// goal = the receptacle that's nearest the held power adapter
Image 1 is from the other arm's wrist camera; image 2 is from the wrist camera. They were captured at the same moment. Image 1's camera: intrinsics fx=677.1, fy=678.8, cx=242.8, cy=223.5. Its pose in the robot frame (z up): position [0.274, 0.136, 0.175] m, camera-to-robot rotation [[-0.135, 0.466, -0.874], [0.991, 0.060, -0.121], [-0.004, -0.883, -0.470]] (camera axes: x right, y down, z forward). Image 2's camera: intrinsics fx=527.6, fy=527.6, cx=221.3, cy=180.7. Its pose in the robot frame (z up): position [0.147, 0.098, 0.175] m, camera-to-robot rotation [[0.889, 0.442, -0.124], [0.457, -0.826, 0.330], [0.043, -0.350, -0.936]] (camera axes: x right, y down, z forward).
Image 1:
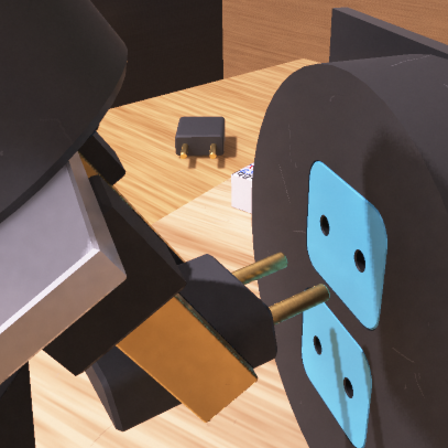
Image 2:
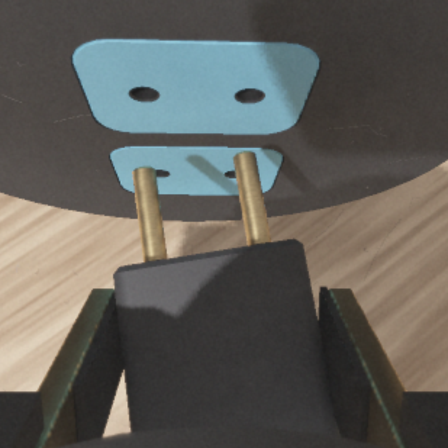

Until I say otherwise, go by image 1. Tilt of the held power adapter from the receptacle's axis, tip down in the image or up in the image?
Up

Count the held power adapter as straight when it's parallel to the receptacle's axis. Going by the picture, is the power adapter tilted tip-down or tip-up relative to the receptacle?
tip-up

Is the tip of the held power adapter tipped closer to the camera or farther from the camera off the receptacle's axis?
Farther

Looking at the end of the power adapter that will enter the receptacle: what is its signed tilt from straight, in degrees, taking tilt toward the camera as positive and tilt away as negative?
-3°

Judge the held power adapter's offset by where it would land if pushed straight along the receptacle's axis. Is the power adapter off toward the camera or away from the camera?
away from the camera

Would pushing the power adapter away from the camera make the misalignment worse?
Yes

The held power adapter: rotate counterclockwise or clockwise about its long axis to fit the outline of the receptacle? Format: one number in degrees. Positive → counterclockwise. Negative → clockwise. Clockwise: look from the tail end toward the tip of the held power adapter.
-3

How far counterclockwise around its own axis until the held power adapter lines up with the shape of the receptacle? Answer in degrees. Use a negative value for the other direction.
-3
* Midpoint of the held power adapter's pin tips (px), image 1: (304, 274)
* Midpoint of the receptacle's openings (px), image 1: (341, 242)
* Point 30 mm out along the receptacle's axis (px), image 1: (227, 264)
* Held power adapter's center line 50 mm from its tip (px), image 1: (117, 356)
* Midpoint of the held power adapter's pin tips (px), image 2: (193, 161)
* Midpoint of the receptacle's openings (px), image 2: (197, 95)
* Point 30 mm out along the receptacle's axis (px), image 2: (195, 259)
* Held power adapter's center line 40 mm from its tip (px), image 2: (228, 384)
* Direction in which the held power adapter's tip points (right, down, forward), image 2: [-0.16, -0.96, 0.22]
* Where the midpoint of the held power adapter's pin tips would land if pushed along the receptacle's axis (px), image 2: (194, 115)
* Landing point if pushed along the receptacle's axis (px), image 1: (338, 267)

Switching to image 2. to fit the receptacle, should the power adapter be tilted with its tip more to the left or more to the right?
right

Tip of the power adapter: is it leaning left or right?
Left.
